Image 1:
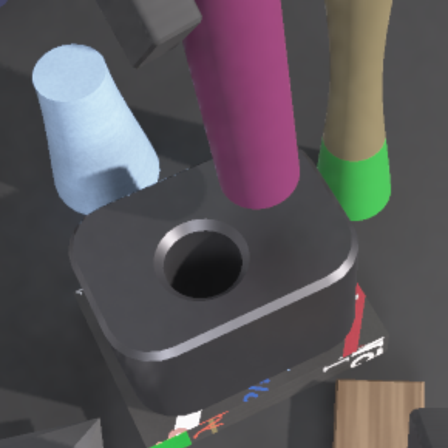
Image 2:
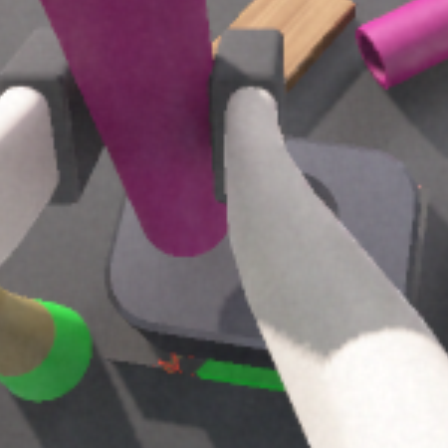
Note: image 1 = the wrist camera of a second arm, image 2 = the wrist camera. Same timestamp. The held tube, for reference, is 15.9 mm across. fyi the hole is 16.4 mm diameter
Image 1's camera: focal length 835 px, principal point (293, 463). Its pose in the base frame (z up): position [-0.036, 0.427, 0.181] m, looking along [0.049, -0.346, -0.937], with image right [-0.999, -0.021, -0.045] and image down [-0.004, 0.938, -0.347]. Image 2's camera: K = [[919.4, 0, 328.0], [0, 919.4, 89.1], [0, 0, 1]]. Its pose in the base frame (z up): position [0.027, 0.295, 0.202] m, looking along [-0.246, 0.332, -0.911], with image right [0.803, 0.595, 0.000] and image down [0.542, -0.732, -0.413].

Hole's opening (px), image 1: (201, 259)
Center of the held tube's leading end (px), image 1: (259, 174)
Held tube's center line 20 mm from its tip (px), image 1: (245, 100)
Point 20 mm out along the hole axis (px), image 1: (185, 195)
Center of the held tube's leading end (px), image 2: (186, 212)
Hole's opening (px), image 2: (286, 220)
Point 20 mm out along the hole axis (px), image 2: (281, 186)
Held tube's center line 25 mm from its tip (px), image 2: (172, 160)
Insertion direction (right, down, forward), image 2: [0.00, 0.41, 0.91]
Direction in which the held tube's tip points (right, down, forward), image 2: [-0.05, 0.43, 0.90]
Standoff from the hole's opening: 0.0116 m
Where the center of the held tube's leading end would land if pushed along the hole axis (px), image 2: (195, 230)
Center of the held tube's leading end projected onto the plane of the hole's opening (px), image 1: (263, 211)
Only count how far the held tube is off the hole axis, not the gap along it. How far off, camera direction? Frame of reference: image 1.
8.8 mm too far from the camera.
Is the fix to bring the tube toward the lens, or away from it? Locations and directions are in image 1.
Toward the lens, 8.8 mm.
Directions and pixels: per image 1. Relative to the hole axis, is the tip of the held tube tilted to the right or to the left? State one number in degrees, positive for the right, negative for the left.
2
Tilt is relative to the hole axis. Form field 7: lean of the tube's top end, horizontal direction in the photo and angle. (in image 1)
Left, 2°
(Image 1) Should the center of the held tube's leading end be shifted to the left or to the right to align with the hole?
Left
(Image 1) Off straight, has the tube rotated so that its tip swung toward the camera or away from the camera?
Away from the camera
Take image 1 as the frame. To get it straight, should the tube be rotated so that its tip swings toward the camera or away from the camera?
Toward the camera
